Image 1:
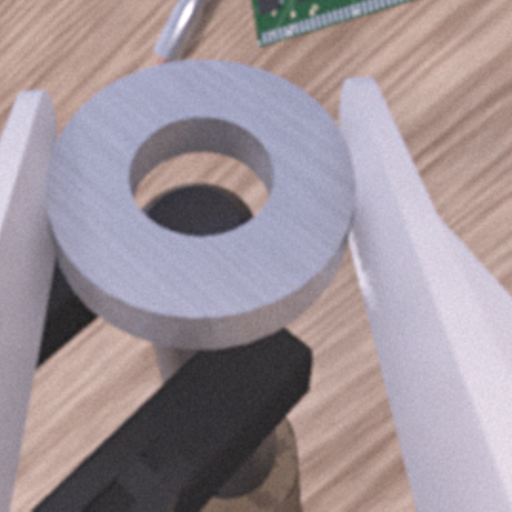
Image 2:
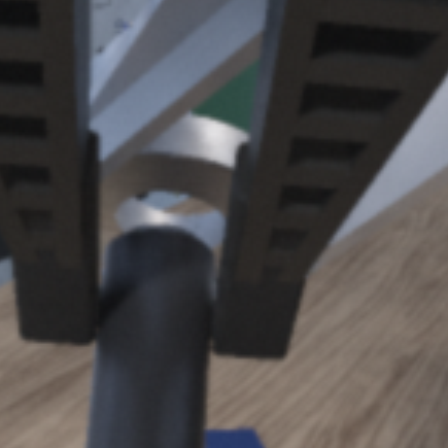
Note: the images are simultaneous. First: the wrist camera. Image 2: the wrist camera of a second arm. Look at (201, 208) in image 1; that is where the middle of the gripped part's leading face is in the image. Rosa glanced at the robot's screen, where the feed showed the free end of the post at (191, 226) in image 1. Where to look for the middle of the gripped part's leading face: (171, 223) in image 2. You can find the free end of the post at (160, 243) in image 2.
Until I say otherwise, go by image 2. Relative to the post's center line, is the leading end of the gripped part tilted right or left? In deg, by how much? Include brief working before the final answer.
Leading end at (171, 223)
10 mm back along its center line: (181, 165)
If it were straight, that would be at (176, 162)
The difference has a component of 5.3 px right
At about 7.01 px/mm, that's 5.3 / 7.01 = 0.8 mm
Its tail end leans asin(0.8 / 10) = 5° that way, so its leading end points left
Answer: 5 degrees left
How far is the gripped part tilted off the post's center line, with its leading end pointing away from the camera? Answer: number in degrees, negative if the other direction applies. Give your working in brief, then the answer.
Leading end at (171, 223)
10 mm back along its center line: (181, 165)
If it were straight, that would be at (176, 162)
The difference has a component of 1.9 px away from the camera
At about 3.72 px/mm, that's 1.9 / 3.72 = 0.5 mm
Its tail end leans asin(0.5 / 10) = 3° that way, so its leading end points towards the camera
Answer: -3
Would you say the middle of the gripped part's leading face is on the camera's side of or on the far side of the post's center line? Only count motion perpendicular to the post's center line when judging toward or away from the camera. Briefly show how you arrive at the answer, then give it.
Image 2: leading end at (171, 223), post at (160, 243)
Image 1: leading end at (201, 208), post at (191, 226)
Let g be the gap along the axis, d the offset away from image 2's camera, and s the offset to the right in image 2
s ≈ 1.3 mm
In image 2 it looks 2.9 mm out along the axis: 0.88 g - 0.47 d = 2.9
In image 1 it looks 1.6 mm out along the axis: 0.57 g + 0.51 d - 0.65 s = 1.6
Solving: g = 3.7 mm, d = 0.7 mm
Answer: far side
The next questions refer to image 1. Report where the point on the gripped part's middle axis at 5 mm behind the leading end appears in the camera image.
(201, 182)
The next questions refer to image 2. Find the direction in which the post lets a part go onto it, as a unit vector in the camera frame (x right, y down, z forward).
[-0.07, 0.88, -0.47]
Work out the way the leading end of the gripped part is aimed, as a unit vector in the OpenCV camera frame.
[-0.15, 0.85, -0.51]
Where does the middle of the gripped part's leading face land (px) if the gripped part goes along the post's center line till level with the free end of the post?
(170, 247)
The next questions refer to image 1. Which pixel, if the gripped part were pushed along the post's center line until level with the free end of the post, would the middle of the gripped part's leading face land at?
(204, 227)
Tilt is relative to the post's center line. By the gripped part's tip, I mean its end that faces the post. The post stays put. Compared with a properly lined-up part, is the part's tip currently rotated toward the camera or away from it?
The tip is rotated 2° away from the camera.
